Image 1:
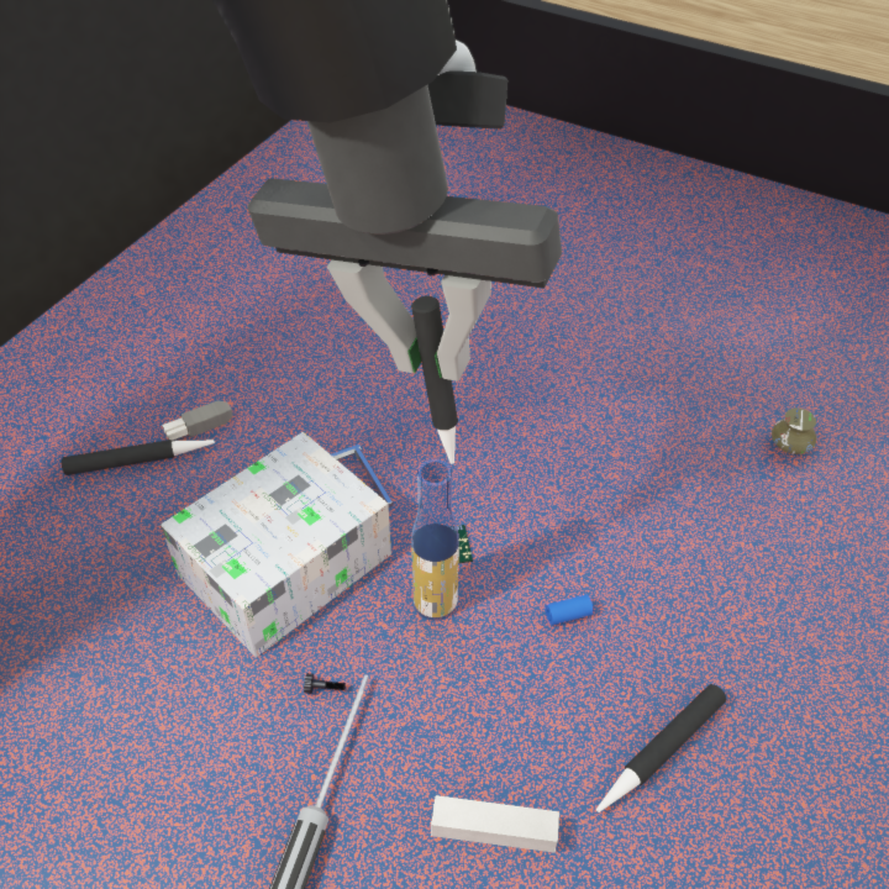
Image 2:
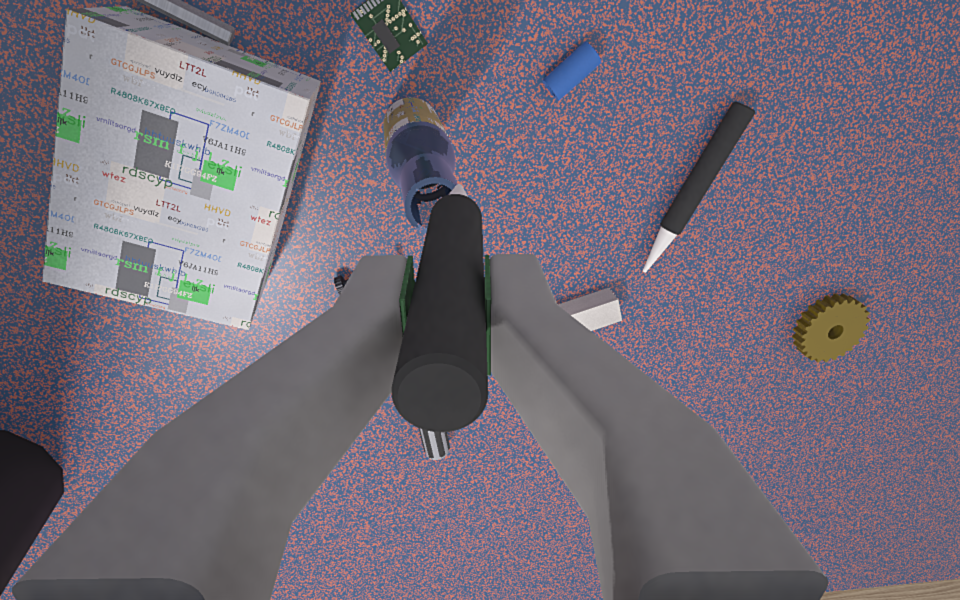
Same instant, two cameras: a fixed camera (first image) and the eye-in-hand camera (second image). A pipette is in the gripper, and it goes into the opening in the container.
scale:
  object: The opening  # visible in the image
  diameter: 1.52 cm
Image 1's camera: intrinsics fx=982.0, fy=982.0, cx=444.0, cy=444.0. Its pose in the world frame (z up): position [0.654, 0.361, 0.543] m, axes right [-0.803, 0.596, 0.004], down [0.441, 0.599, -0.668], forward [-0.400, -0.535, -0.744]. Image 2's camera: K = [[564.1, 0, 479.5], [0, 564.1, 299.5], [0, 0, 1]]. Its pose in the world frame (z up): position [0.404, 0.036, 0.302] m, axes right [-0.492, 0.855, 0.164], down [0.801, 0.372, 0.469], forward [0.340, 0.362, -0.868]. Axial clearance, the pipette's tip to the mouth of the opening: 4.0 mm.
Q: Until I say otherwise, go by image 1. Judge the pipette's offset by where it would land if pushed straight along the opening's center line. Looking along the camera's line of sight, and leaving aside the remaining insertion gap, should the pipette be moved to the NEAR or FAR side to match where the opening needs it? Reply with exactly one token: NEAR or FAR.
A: NEAR
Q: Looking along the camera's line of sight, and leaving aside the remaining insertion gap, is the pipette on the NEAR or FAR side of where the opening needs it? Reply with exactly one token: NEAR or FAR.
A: FAR
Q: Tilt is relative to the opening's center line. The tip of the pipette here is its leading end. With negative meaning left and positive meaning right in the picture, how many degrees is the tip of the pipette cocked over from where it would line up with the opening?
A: 8°
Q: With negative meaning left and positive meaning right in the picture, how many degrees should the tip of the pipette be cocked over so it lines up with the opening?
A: -8°
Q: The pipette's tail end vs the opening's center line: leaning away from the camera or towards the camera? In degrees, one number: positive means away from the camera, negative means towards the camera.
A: 5
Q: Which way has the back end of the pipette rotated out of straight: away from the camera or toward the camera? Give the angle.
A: Away from the camera, 5°
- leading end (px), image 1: (452, 462)
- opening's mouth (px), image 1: (434, 472)
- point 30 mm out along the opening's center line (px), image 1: (434, 435)
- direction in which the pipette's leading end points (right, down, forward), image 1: [0.13, 0.73, 0.68]
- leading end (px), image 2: (459, 187)
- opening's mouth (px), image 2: (434, 206)
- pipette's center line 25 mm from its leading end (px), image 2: (456, 213)
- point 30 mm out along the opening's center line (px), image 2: (445, 242)
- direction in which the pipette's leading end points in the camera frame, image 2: [-0.01, -0.45, 0.89]
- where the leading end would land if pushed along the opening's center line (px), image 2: (457, 183)
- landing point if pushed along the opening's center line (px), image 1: (452, 467)
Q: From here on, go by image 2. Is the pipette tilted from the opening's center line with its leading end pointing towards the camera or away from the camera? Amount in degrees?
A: 4° away
